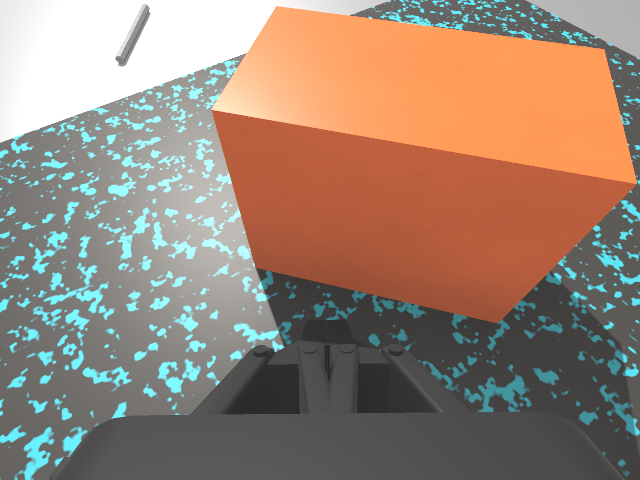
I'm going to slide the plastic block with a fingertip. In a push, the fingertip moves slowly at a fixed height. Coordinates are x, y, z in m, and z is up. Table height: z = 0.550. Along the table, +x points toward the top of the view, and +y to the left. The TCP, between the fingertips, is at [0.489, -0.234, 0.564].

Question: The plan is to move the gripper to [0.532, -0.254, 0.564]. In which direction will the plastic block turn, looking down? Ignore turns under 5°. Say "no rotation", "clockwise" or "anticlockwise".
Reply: no rotation

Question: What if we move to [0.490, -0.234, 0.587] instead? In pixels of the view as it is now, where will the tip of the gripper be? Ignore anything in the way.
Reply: [327, 317]
